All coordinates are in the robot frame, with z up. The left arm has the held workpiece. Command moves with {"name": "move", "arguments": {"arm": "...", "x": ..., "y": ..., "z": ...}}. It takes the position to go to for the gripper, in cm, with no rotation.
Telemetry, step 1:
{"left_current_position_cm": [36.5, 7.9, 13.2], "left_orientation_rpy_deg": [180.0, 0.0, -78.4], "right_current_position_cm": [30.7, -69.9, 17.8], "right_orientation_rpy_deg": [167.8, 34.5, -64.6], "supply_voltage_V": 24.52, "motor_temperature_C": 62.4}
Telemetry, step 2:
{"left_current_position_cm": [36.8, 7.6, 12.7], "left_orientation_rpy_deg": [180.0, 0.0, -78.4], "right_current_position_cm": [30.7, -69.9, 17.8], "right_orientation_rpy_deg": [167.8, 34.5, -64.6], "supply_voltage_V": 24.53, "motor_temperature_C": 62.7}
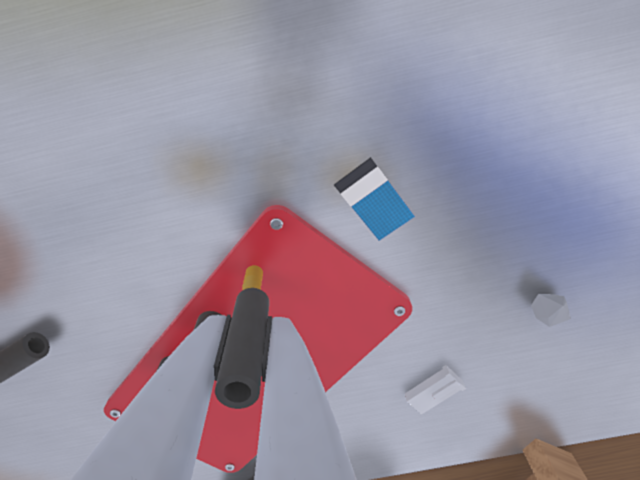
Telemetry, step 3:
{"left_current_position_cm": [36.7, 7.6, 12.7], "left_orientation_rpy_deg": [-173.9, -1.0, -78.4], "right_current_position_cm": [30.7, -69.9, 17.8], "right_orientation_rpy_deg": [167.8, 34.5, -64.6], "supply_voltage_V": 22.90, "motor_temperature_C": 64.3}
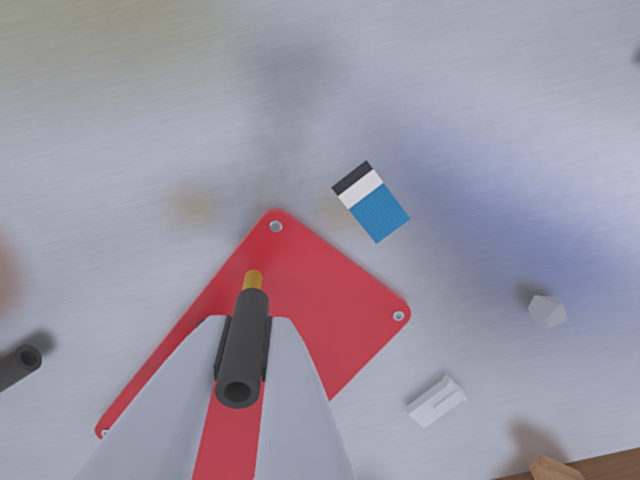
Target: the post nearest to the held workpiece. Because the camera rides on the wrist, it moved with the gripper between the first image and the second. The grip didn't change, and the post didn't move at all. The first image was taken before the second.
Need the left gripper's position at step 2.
[36.8, 7.6, 12.7]
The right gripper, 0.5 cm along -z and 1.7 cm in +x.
{"name": "move", "arguments": {"arm": "right", "x": 32.4, "y": -69.9, "z": 17.3}}
